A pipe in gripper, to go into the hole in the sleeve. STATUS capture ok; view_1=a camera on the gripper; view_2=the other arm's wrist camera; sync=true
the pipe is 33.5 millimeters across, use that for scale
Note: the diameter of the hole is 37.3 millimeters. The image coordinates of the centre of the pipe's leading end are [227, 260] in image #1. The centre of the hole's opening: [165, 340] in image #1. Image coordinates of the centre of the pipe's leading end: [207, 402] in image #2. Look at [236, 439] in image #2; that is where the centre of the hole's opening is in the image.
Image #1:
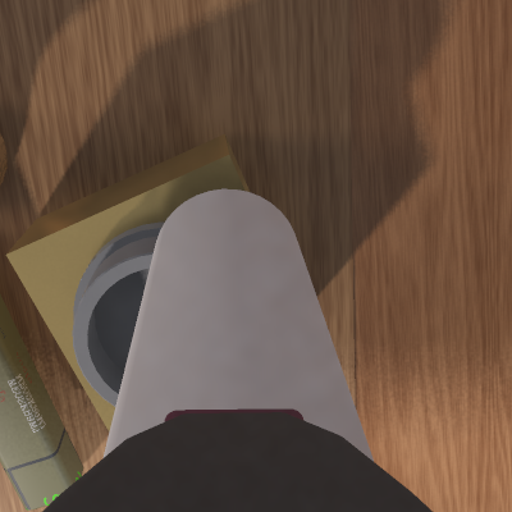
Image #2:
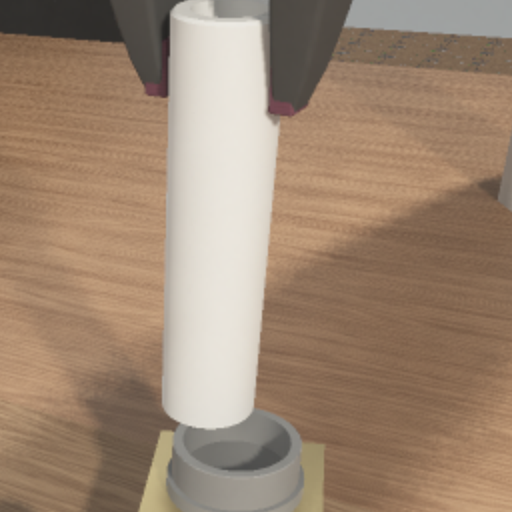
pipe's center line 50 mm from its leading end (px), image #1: [231, 358]
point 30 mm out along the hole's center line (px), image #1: [158, 400]
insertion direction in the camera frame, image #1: [-0.04, -0.36, 0.93]
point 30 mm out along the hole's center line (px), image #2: [241, 364]
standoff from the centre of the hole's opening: 0.1 cm
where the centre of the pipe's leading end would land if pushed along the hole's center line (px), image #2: [207, 404]
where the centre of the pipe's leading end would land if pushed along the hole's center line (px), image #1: [226, 259]
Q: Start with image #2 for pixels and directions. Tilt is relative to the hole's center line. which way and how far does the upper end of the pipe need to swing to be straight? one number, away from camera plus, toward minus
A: +2°
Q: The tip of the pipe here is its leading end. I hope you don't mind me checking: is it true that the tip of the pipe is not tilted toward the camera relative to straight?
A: Yes
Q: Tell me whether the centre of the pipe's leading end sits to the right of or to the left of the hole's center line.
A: left
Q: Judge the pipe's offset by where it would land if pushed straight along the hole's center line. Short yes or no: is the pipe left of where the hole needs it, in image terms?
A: Yes
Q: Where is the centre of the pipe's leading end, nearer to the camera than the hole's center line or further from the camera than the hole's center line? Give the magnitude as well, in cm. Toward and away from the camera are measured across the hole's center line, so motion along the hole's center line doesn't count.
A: further, 2.3 cm
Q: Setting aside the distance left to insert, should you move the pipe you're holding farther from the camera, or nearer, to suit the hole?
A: Nearer
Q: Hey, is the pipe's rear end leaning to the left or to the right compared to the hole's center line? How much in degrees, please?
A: right, 1°
